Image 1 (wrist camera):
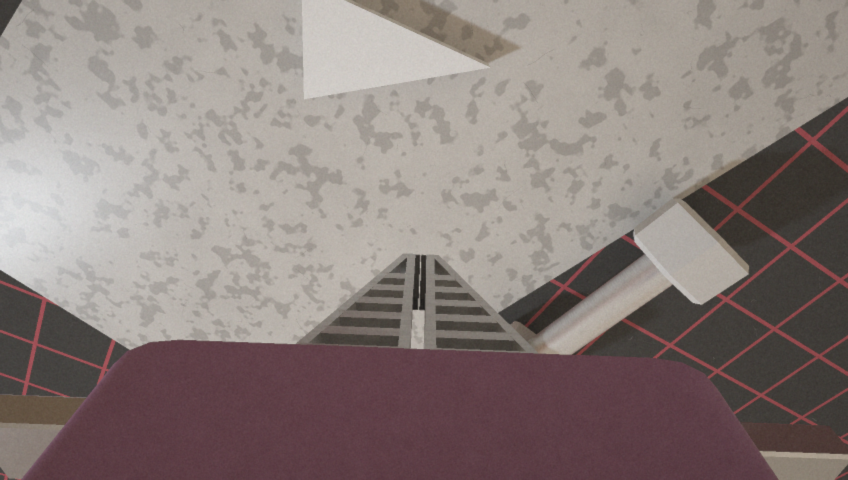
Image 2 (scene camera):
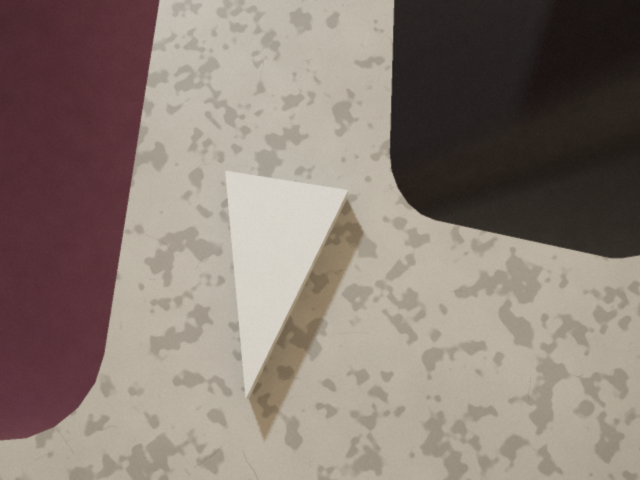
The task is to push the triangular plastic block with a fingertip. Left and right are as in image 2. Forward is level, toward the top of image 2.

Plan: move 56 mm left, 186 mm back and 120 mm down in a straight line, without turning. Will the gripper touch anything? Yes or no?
No
